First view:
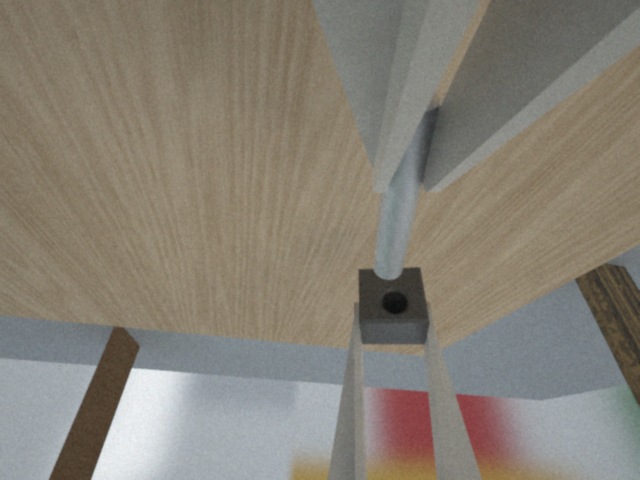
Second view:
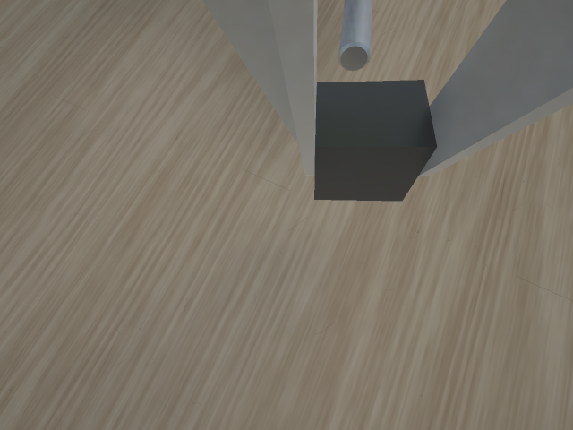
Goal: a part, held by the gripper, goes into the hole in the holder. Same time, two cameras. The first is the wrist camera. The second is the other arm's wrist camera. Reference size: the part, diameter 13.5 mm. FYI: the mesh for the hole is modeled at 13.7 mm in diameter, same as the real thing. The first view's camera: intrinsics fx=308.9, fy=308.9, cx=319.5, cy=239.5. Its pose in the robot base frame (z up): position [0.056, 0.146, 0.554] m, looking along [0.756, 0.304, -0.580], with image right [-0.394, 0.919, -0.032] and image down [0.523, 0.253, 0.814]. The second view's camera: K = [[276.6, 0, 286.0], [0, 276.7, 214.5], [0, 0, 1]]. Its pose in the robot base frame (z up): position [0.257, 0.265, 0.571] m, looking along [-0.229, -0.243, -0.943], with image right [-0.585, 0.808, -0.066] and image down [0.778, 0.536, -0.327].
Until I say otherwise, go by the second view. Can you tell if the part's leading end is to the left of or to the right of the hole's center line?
Left

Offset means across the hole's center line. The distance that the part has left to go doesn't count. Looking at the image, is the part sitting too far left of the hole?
Yes

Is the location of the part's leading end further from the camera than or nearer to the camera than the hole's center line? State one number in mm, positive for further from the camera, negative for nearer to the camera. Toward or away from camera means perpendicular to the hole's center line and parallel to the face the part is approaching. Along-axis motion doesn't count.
0.6

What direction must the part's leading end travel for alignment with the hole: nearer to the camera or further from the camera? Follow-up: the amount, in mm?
Nearer, 0.6 mm
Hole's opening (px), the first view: (394, 300)
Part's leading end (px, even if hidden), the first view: (387, 269)
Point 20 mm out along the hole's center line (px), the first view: (395, 280)
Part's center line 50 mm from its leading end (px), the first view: (400, 186)
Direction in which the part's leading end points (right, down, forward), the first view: [0.07, 0.65, 0.76]
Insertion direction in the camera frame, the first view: [0.16, 0.65, 0.74]
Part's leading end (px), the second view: (353, 58)
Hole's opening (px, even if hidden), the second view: (366, 105)
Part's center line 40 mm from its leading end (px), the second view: (358, 2)
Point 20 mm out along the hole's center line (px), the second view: (364, 68)
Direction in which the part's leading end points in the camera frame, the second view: [-0.15, 0.91, -0.39]
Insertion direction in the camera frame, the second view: [-0.06, 0.91, -0.41]
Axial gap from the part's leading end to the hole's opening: 27.8 mm
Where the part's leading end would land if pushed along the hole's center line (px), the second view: (356, 107)
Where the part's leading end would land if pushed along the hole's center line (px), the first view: (387, 298)

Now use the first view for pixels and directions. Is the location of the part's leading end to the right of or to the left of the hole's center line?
Left

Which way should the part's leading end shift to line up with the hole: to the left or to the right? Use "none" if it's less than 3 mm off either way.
Right
